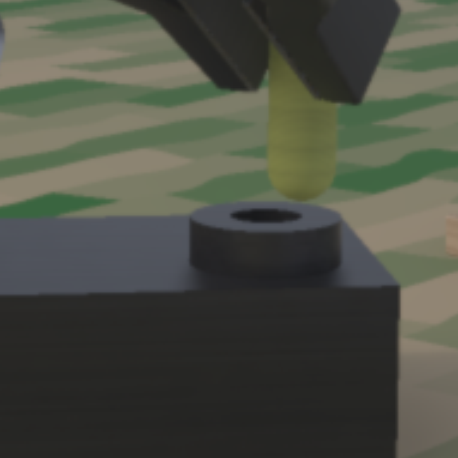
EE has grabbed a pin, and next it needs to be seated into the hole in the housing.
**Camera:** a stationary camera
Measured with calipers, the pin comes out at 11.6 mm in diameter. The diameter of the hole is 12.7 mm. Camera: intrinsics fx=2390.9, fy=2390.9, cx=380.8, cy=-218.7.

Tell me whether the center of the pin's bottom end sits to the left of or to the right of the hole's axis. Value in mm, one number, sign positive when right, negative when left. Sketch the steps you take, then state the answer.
Bottom at (301, 199), hole at (266, 215)
Gap along the axis ≈ 6.1 mm
Pushed straight in, it lands at (300, 236)
Its miss has a component of 34.7 px right
Scale that way ≈ 5.86 px/mm
Offset = 34.7 / 5.86 = 5.9 mm
Answer: 5.9
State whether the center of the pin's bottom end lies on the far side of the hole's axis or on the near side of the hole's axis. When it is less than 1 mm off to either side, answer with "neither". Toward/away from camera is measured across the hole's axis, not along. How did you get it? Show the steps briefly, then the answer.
Bottom at (301, 199), hole at (266, 215)
Gap along the axis ≈ 6.1 mm
Pushed straight in, it lands at (300, 236)
Its miss has a component of 19.8 px to the near side
Scale that way ≈ 1.2 px/mm
Offset = 19.8 / 1.2 = 16.5 mm
Answer: Near side
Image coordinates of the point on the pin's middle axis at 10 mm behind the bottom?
(302, 140)
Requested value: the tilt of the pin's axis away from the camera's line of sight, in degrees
79
